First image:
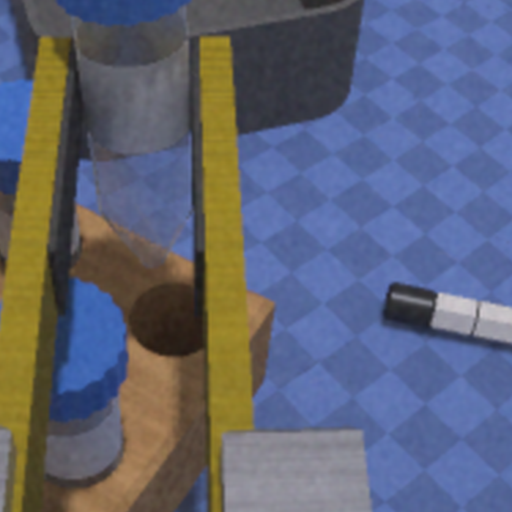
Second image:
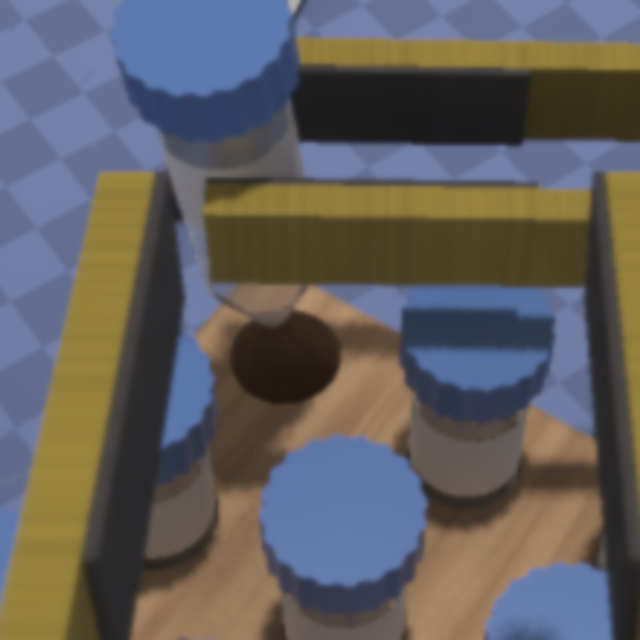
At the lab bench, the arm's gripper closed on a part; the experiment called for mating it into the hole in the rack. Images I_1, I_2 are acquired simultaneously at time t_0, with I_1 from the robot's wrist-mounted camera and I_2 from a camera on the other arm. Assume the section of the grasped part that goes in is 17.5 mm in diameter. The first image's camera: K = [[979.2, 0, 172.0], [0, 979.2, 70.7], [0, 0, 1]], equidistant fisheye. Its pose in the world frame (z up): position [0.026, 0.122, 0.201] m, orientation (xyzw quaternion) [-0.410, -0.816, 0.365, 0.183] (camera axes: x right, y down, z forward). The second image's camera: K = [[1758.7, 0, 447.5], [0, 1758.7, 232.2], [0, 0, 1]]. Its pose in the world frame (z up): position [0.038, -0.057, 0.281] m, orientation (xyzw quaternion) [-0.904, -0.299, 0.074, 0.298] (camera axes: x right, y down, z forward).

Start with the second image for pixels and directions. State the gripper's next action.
Swing the part's upper end 5 degrees right and 3 degrees to the far side, pivoting on its leading end. Shift the part 1.6 mm right and 3.9 mm to the far side. Then guide it straight in.
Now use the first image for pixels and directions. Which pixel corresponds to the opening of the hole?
x=174, y=319
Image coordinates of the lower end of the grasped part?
x=153, y=259
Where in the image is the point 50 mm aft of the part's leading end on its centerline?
x=131, y=42
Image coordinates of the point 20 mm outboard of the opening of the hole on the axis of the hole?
x=174, y=260
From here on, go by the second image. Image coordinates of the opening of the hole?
x=285, y=356
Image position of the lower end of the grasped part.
x=273, y=314
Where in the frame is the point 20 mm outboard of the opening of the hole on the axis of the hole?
x=281, y=287
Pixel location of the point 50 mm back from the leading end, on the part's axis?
x=225, y=121
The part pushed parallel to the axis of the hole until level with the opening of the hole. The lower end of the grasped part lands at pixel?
x=277, y=377
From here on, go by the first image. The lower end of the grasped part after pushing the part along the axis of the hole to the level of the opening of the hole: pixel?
x=154, y=314
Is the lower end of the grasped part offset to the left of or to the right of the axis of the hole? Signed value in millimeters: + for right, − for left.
-4.0
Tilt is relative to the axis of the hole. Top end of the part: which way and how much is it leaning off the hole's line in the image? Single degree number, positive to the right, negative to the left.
-3°
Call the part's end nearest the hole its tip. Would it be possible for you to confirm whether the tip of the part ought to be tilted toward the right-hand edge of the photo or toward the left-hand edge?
It ought to be tilted toward the left-hand edge.
